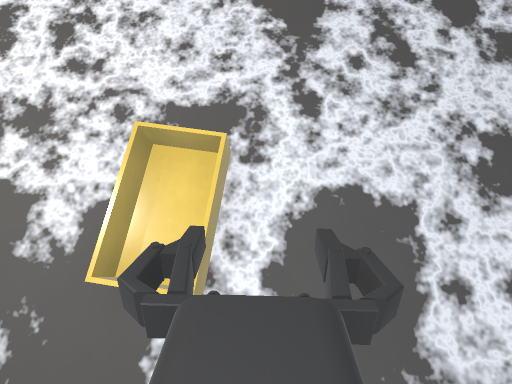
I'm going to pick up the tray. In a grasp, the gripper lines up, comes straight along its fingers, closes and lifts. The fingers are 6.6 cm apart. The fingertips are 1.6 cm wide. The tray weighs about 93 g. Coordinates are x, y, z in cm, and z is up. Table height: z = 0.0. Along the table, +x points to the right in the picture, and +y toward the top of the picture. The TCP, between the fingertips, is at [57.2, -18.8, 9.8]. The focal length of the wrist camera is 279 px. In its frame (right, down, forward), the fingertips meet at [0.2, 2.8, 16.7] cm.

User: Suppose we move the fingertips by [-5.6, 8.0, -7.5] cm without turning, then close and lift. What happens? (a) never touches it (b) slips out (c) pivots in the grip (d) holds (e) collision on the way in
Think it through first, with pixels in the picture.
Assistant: Open fingertips: [164, 163] and [234, 164]
Their height above the table: 2.4 cm
Way in: clear.
The fingers overlap it by 2.9 cm from their tips.
Width at the pads: 0.4 cm
Once gripped, the pads press on it head-on.
Weight: about 93 g
Center of mass: [170, 208]
The pads can hold that.
Answer: d
